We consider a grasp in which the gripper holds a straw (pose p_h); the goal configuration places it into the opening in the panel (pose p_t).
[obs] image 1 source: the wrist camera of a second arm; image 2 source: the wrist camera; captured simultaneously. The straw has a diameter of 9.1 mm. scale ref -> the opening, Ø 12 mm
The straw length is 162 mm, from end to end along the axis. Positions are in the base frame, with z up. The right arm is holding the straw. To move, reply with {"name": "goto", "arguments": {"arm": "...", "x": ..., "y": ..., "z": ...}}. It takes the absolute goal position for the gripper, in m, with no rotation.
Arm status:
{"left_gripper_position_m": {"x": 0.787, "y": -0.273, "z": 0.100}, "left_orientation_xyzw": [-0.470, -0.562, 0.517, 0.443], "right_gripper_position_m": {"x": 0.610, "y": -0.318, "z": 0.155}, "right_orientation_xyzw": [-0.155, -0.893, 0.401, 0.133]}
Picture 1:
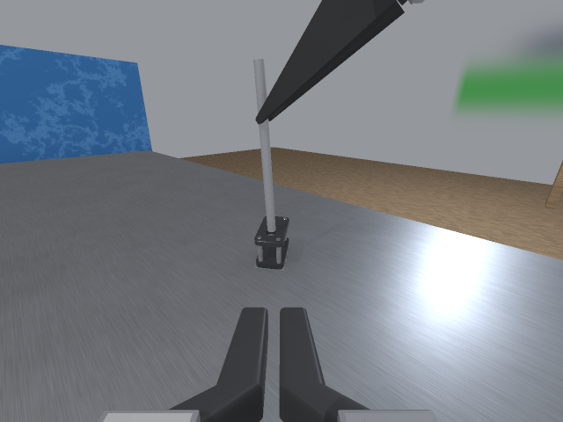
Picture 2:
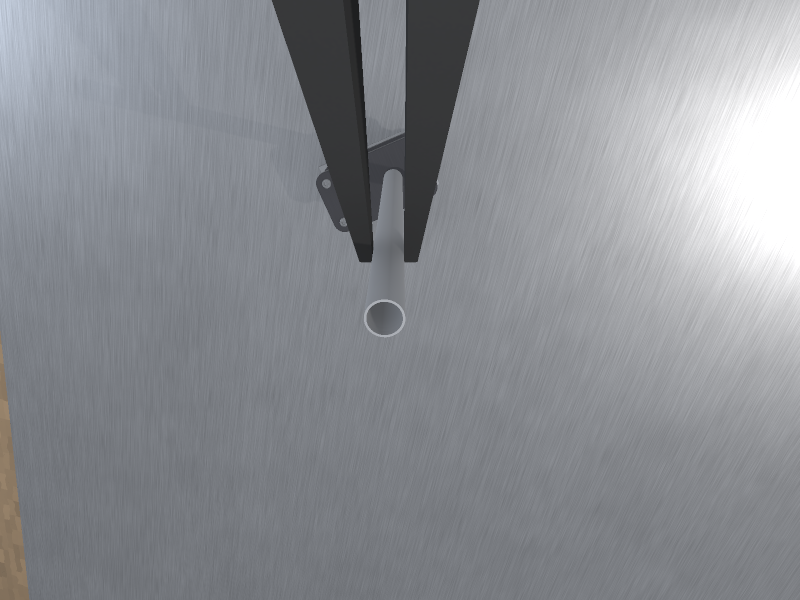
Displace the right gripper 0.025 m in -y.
{"name": "goto", "arguments": {"arm": "right", "x": 0.610, "y": -0.343, "z": 0.155}}
